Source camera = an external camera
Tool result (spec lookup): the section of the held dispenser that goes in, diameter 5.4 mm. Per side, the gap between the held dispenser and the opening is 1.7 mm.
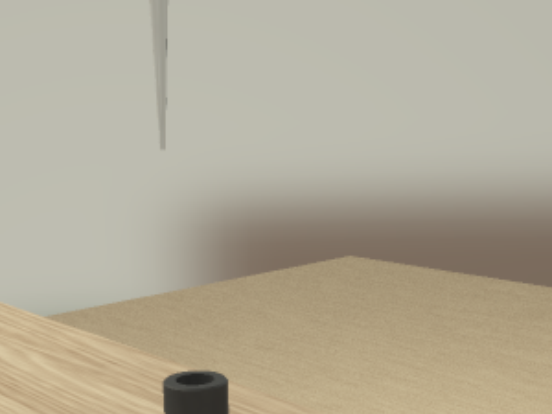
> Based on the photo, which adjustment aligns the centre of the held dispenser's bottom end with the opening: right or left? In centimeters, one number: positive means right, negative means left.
0.5
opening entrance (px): (195, 379)
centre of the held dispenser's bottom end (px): (162, 150)
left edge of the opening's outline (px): (175, 380)
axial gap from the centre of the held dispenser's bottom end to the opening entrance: 4.9 cm
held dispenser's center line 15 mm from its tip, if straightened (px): (159, 71)
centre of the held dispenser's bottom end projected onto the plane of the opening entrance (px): (173, 382)
